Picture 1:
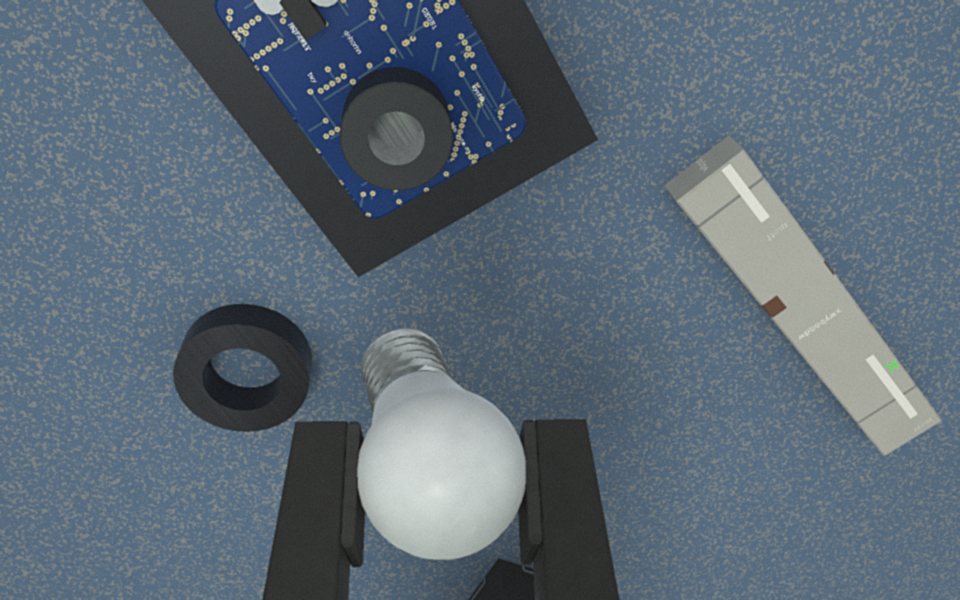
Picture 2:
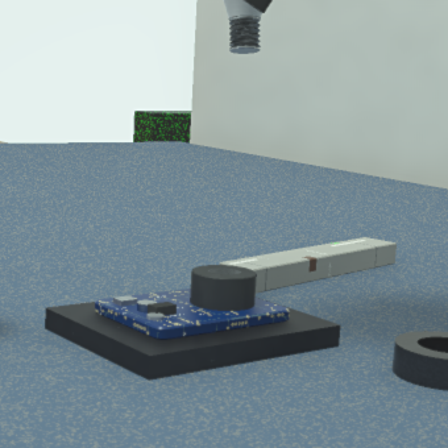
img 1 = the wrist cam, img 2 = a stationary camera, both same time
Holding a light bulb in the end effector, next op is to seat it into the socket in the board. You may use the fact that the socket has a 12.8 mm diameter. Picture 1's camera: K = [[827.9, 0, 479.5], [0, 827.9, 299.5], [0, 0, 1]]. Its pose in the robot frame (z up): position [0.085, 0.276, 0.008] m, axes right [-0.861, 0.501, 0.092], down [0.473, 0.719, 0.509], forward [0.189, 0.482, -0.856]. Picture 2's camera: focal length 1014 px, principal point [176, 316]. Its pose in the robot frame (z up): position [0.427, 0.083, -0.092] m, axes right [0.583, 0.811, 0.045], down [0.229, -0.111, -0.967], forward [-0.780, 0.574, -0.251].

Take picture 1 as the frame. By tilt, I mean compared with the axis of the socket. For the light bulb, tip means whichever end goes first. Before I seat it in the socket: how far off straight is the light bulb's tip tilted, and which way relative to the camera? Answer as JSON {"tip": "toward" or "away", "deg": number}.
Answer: {"tip": "away", "deg": 2}

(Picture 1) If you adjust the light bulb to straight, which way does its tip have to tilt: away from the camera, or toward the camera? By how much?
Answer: Toward the camera, 2 degrees

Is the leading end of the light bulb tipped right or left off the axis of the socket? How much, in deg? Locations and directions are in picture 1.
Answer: 11° left

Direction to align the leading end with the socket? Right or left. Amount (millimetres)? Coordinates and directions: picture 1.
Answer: 0.1 mm left

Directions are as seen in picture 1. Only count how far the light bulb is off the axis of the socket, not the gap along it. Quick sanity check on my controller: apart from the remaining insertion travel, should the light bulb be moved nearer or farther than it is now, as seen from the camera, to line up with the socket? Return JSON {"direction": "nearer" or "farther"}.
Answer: {"direction": "nearer"}

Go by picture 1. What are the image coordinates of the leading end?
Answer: [400, 361]

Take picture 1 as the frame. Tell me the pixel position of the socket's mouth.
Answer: [396, 138]

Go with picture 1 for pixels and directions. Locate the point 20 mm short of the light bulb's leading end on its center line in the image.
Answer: [432, 446]

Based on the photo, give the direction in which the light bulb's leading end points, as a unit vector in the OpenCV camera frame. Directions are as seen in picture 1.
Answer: [-0.28, -0.46, 0.84]

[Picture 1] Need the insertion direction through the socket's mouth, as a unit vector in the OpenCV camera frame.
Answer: [-0.09, -0.51, 0.86]

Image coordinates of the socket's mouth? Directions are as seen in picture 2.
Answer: [224, 271]

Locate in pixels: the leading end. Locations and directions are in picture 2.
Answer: [244, 51]

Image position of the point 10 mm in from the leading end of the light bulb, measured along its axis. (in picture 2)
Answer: [244, 24]

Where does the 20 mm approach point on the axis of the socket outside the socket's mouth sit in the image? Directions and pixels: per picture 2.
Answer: [226, 221]

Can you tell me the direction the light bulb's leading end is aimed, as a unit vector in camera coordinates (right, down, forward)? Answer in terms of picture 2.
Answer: [0.01, 1.00, 0.07]

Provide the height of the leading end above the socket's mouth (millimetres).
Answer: 85.0

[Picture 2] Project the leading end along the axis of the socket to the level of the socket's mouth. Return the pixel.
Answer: [231, 271]

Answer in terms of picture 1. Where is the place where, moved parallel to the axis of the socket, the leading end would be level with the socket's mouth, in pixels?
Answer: [397, 151]

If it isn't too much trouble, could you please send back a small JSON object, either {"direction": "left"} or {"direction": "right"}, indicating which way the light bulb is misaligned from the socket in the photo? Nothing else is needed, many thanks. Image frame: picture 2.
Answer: {"direction": "right"}

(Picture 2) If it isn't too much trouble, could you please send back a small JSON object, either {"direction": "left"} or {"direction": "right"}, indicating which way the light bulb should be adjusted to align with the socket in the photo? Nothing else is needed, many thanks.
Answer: {"direction": "left"}

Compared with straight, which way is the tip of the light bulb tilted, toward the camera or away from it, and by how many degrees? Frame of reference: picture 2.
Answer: Toward the camera, 10°

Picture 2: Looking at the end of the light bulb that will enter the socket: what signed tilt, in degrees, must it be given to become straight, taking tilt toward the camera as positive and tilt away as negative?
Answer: -10°
